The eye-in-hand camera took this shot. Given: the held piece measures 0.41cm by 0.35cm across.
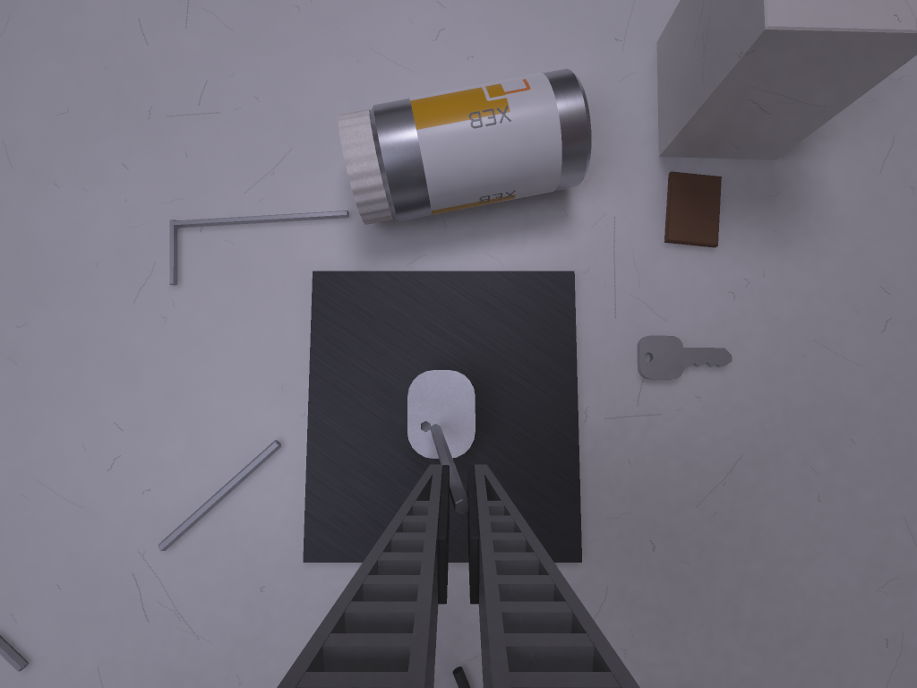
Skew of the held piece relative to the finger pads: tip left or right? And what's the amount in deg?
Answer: 8 deg left
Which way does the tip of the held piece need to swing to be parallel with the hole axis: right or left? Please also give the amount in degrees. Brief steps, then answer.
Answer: Tip at (435, 428)
50 mm back along its center line: (454, 483)
If it were straight, that would be at (426, 440)
The difference has a component of 27.1 px right
At about 3.68 px/mm, that's 27.1 / 3.68 = 7.4 mm
Its rear end leans asin(7.4 / 50) = 9° that way, so its tip points left
Answer: 9 deg right
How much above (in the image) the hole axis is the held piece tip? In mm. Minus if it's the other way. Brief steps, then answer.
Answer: Tip at (435, 428), hole at (425, 426)
Gap along the axis ≈ 5.6 mm
Pushed straight in, it lands at (436, 427)
Its miss has a component of 1.2 px down in the image
Scale that way ≈ 2.64 px/mm
Offset = 1.2 / 2.64 = 0.5 mm
Answer: -0.5
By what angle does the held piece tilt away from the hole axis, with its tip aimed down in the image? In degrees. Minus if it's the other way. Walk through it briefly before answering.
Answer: Tip at (435, 428)
50 mm back along its center line: (454, 483)
If it were straight, that would be at (426, 440)
The difference has a component of 43.6 px down in the image
At about 3.75 px/mm, that's 43.6 / 3.75 = 11.6 mm
Its rear end leans asin(11.6 / 50) = 13° that way, so its tip points up in the image
Answer: -13
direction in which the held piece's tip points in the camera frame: [-0.15, -0.13, 0.98]
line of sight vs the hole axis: 5 deg
